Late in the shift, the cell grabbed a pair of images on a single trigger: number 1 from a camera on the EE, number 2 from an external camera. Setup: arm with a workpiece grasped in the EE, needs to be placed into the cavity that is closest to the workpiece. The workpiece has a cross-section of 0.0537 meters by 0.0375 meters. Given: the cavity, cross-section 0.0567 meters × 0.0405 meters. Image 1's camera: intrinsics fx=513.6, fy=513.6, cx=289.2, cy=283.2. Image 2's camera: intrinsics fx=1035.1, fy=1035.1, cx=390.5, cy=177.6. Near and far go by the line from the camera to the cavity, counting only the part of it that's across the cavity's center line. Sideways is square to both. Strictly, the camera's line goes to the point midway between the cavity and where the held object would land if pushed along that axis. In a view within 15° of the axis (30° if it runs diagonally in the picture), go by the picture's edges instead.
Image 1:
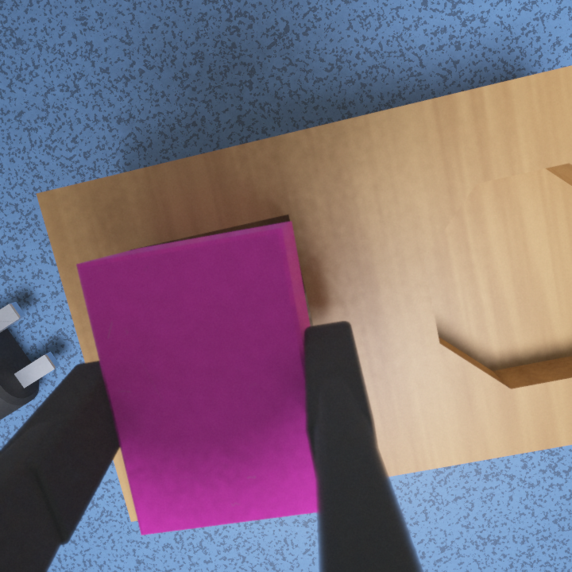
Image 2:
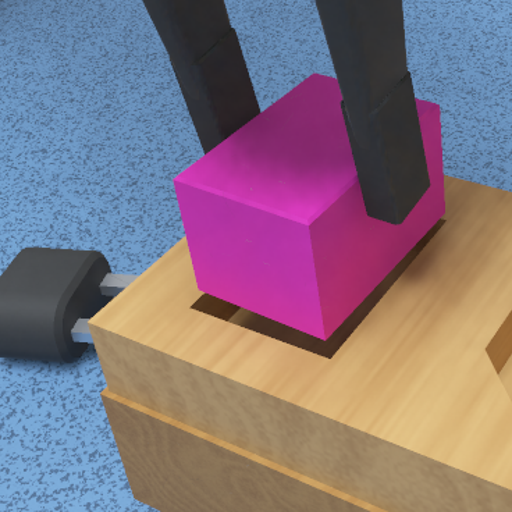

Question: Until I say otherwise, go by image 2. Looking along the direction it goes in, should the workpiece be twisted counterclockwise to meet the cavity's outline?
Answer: Yes.

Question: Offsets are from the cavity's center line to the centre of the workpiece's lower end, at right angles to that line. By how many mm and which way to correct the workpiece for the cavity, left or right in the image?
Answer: 1 mm left

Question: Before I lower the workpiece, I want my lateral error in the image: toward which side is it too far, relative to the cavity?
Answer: The right.

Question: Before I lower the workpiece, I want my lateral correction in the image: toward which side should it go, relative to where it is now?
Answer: The left.
